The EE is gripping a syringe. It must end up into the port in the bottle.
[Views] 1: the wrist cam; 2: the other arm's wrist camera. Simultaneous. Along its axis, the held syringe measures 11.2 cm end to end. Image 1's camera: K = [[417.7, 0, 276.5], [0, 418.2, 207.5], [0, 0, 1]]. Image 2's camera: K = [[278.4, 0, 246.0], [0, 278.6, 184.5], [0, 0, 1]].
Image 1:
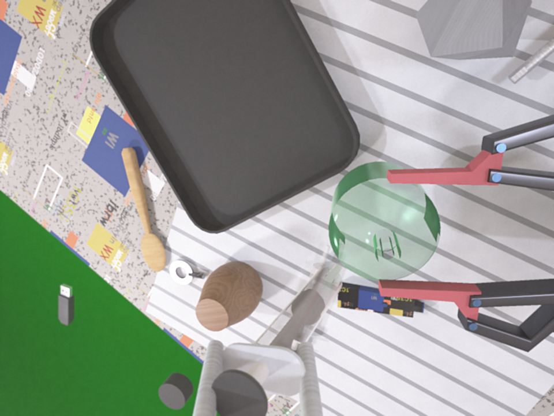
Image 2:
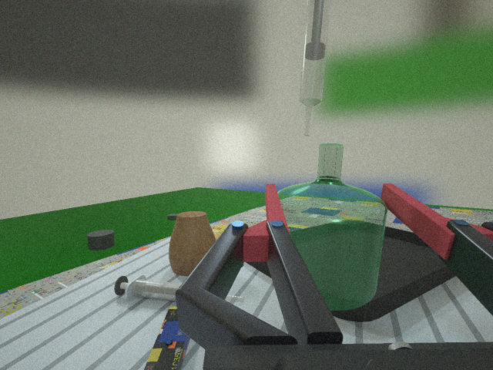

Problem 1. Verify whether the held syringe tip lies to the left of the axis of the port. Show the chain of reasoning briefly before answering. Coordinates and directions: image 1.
Tip at (338,266), port at (388,253)
Gap along the axis ≈ 2.3 mm
Pushed straight in, it lands at (338,264)
Its miss has a component of 49.9 px to the left
Scale that way ≈ 2.01 px/mm
Offset = 49.9 / 2.01 = 24.8 mm
=> Yes
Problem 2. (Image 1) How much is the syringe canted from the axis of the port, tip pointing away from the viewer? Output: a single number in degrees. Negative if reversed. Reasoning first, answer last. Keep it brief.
Tip at (338,266)
50 mm back along its center line: (308,306)
If it were straight, that would be at (335,320)
The difference has a component of 13.0 px toward the viewer
At about 2.24 px/mm, that's 13.0 / 2.24 = 5.8 mm
Its rear end leans asin(5.8 / 50) = 7° that way, so its tip points away from the viewer
=> +7
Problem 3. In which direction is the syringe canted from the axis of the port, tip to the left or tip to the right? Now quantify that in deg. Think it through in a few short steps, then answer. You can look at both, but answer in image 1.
Tip at (338,266)
50 mm back along its center line: (308,306)
If it were straight, that would be at (335,320)
The difference has a component of 25.6 px to the left
At about 2.51 px/mm, that's 25.6 / 2.51 = 10.2 mm
Its rear end leans asin(10.2 / 50) = 12° that way, so its tip points to the right
=> 12 deg right
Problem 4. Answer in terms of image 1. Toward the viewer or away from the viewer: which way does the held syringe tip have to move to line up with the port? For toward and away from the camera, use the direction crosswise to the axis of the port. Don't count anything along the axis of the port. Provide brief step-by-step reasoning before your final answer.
Image 1: tip at (338,266), port at (388,253)
Image 2: tip at (307,135), port at (331,144)
Let g be the gap along the axis, d the offset away from image 1's camera, and s the offset to the right in image 1
s ≈ -24.8 mm
In image 1 it looks 1.9 mm out along the axis: 0.4 g + 0.91 d + 0.13 s = 1.9
In image 2 it looks 5.1 mm out along the axis: 0.99 g - 0.06 d - 0.13 s = 5.1
Solving: g = 2.2 mm, d = 4.7 mm
=> Toward
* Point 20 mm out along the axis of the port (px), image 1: (391,271)
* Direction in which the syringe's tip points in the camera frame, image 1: [0.37, -0.19, 0.91]
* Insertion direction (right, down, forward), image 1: [0.16, -0.29, 0.94]
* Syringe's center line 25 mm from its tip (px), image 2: (310,94)
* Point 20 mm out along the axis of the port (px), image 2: (334,106)
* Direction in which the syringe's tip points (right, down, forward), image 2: [-0.08, 1.00, 0.07]
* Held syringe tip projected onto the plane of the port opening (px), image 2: (307,139)
